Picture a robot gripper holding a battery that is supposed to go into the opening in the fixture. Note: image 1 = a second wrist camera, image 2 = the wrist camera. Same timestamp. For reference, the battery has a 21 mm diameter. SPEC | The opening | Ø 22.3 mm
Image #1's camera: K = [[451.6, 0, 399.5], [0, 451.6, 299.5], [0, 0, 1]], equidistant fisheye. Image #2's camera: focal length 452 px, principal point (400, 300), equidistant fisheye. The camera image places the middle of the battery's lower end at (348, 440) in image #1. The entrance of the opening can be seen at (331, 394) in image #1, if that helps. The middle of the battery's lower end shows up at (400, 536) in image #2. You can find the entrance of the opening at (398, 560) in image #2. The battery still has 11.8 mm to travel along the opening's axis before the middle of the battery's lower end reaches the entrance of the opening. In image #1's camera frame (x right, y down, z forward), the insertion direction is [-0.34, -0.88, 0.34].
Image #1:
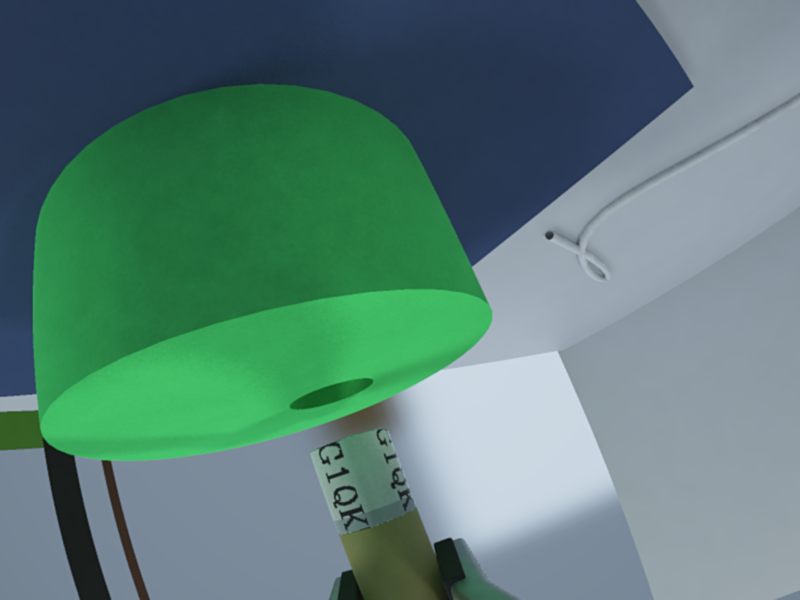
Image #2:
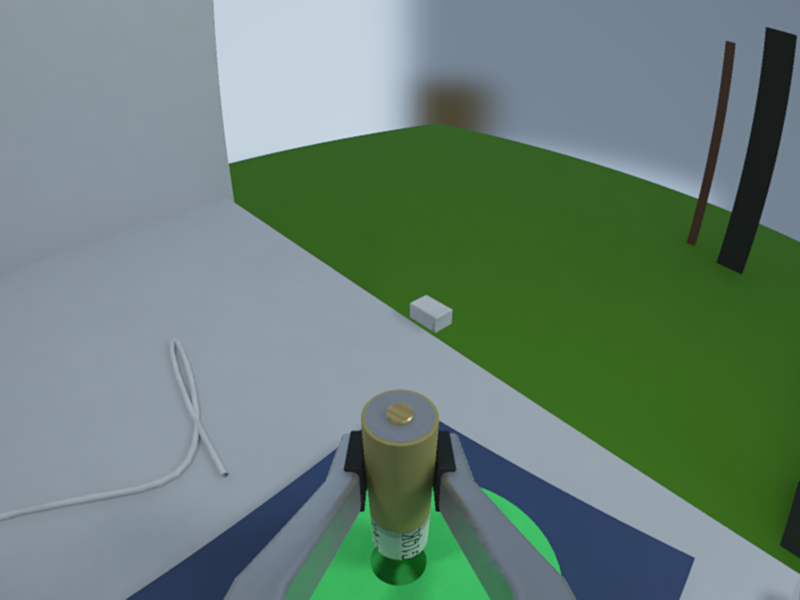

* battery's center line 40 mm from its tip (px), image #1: (402, 582)
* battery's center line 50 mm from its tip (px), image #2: (400, 460)
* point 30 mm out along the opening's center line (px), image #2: (398, 526)
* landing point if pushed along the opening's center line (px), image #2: (400, 549)
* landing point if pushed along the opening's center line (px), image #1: (334, 398)

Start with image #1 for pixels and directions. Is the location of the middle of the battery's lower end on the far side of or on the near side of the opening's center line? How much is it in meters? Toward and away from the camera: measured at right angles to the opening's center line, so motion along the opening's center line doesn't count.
far side, 0.005 m

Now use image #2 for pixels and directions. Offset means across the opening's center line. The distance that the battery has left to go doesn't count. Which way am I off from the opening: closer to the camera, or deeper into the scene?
Deeper into the scene.

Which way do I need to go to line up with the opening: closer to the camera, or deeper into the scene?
Closer to the camera.
